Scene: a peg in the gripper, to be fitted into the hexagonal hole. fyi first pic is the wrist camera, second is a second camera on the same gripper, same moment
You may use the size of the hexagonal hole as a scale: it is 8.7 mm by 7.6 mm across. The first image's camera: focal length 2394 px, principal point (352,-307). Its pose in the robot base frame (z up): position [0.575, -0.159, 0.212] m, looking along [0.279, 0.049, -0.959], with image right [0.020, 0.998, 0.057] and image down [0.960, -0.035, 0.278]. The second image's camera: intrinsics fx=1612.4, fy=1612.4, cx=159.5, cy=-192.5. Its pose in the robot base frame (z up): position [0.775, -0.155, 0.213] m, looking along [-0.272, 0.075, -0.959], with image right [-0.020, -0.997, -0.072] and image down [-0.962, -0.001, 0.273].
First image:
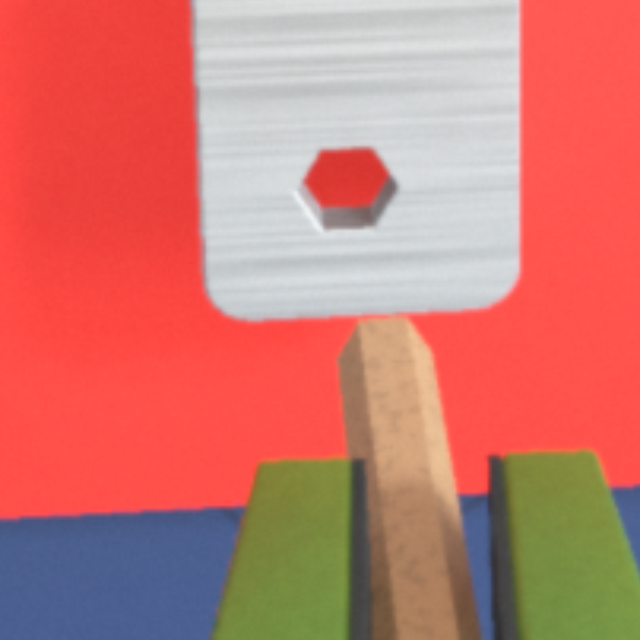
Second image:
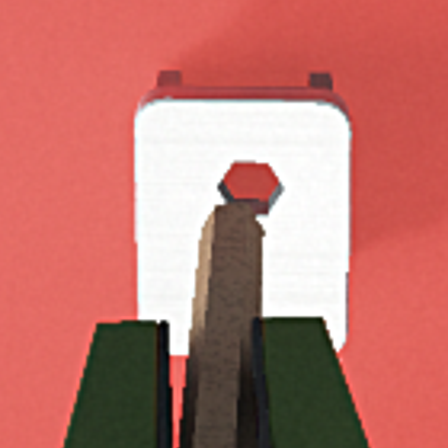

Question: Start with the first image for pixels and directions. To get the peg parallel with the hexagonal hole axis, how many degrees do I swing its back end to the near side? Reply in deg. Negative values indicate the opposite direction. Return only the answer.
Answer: 0
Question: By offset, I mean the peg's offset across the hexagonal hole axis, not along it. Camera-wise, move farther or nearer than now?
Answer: Nearer
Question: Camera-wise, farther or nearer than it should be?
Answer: Farther
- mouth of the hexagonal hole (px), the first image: (347,190)
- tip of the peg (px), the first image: (383,353)
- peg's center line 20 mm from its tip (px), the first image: (405,507)
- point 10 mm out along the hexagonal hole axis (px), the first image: (354,249)
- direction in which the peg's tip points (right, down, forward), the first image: [-0.06, -0.28, 0.96]
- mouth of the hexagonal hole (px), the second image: (250,188)
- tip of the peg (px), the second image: (232,227)
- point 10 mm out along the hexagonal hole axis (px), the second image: (249,230)
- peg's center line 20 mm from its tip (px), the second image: (225,327)
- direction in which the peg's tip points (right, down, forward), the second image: [0.08, -0.27, 0.96]
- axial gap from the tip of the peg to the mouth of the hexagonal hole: 17.7 mm
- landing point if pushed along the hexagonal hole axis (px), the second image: (236,154)
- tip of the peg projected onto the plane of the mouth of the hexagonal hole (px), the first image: (369,240)
